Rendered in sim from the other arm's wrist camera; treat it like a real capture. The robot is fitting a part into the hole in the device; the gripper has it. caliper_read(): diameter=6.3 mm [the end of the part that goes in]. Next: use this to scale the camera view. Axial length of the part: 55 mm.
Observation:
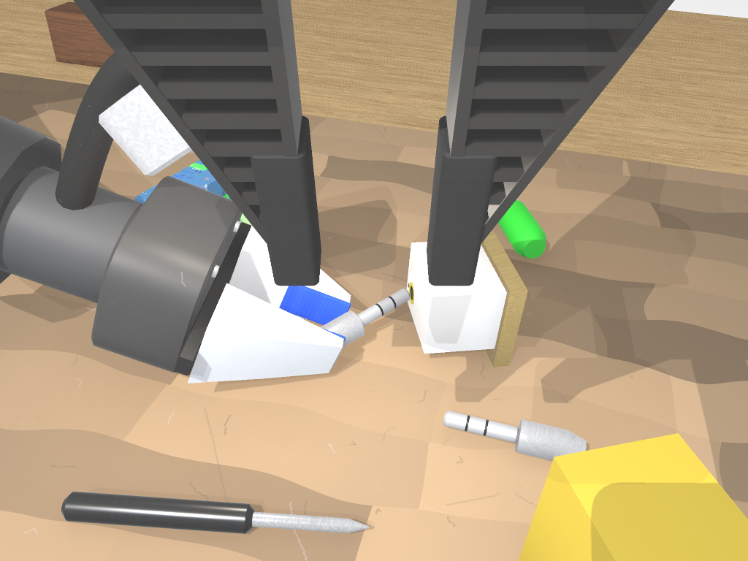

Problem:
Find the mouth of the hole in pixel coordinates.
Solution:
(411, 293)
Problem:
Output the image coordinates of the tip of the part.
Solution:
(406, 293)
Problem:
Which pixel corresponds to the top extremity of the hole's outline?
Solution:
(411, 286)
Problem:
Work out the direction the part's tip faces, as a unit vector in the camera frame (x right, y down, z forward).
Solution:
[0.80, -0.44, 0.41]
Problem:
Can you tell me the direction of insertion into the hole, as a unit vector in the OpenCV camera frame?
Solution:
[0.99, -0.05, 0.16]
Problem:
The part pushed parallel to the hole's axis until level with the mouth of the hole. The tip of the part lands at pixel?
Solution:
(411, 293)
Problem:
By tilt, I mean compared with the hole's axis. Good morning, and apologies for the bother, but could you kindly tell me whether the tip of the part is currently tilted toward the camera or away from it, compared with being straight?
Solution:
Away
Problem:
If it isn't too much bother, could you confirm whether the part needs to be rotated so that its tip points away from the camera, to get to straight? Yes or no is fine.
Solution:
No
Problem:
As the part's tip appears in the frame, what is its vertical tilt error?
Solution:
Tip tilted up
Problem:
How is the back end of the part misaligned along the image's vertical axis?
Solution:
Tilted down
